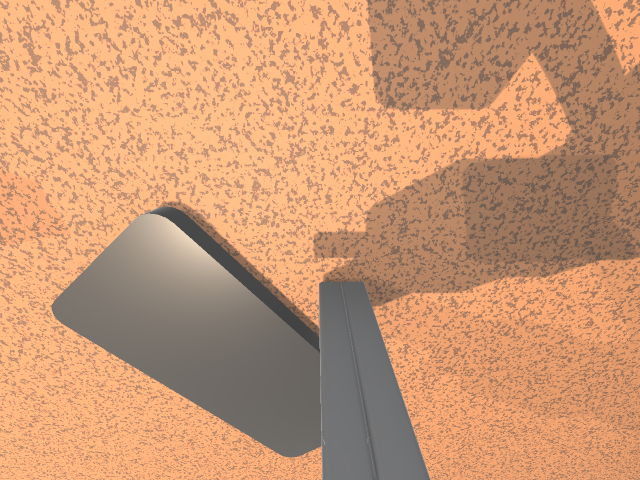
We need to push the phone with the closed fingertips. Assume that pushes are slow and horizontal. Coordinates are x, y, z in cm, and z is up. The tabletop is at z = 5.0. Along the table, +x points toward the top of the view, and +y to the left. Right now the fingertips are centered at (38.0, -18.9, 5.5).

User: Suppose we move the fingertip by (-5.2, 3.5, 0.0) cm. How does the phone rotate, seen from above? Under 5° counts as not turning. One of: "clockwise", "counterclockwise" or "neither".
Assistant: clockwise

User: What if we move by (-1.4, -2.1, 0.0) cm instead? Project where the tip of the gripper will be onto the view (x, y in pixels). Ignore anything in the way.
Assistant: (384, 326)

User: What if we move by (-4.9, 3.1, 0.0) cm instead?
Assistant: (277, 377)

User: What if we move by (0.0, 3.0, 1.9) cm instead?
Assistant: (264, 337)

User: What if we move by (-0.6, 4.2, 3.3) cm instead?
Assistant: (217, 385)

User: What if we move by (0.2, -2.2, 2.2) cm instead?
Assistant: (408, 338)

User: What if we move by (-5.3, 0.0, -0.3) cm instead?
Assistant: (336, 376)

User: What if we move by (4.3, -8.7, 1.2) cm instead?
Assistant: (618, 215)
